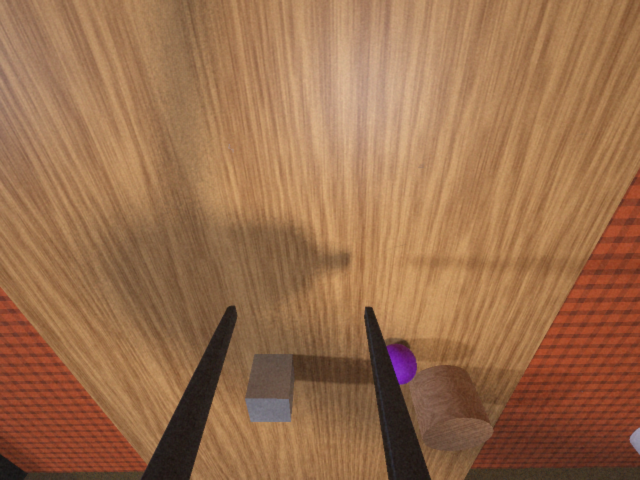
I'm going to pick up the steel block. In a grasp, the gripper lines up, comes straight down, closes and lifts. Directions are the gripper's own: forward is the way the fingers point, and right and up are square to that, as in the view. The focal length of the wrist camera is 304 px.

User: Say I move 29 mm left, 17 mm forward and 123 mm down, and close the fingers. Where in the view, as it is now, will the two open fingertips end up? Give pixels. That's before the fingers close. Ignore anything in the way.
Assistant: (227, 404) and (312, 404)

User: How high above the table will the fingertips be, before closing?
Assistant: 32 mm

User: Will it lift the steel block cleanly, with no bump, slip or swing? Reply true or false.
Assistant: true

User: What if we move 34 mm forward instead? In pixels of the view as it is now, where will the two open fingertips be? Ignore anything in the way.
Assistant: (249, 269) and (358, 270)

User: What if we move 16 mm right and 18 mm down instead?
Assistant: (270, 333) and (390, 334)

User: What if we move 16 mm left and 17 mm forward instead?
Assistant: (214, 288) and (332, 288)

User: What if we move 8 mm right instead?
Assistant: (251, 310) and (379, 311)
